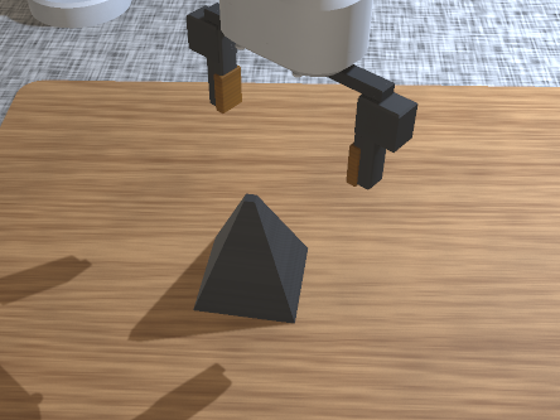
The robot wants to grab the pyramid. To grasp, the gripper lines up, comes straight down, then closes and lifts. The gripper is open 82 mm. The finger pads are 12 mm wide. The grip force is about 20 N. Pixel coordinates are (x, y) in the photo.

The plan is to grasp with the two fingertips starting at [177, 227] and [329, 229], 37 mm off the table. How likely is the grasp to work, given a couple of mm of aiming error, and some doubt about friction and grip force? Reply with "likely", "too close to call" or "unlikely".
likely
